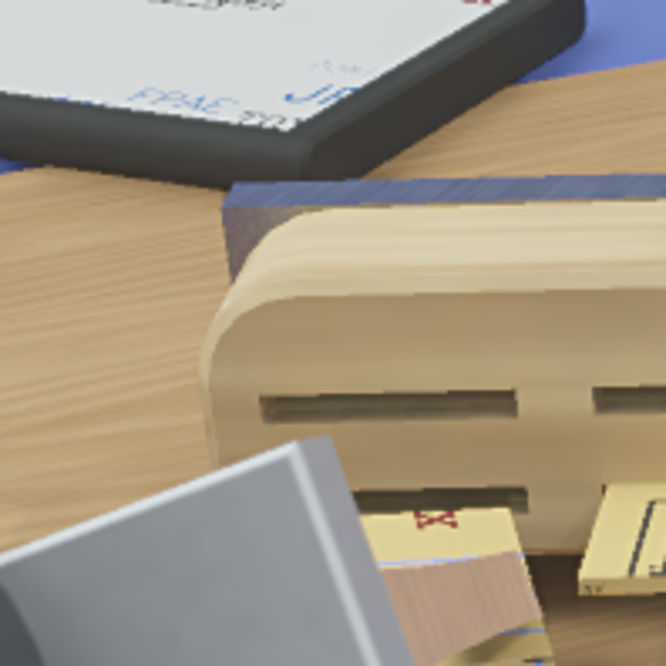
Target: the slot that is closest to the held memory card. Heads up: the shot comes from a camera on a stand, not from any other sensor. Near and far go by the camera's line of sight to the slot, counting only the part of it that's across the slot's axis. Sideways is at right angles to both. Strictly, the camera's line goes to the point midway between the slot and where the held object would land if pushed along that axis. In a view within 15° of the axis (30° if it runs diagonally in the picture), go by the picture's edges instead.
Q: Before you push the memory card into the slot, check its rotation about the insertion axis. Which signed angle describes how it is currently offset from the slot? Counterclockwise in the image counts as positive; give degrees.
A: -6°
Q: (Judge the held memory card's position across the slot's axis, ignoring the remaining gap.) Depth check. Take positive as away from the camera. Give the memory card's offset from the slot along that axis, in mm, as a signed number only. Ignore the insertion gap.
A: -3
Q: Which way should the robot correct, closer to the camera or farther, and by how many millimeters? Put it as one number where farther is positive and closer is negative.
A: +3 mm
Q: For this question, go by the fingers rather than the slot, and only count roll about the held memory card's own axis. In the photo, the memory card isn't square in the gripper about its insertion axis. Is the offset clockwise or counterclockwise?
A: Clockwise
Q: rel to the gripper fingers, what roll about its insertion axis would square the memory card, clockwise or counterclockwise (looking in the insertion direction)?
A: counterclockwise
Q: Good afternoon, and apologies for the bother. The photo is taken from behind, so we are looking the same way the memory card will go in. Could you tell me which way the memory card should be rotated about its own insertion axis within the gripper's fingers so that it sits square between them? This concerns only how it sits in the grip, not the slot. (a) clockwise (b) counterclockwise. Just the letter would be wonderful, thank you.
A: b
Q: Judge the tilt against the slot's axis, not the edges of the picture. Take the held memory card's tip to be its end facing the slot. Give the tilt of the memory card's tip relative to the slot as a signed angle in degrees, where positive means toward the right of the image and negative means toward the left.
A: -15°
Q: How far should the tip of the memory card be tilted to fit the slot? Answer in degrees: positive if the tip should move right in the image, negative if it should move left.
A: +15°
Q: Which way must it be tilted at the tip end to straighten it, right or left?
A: right
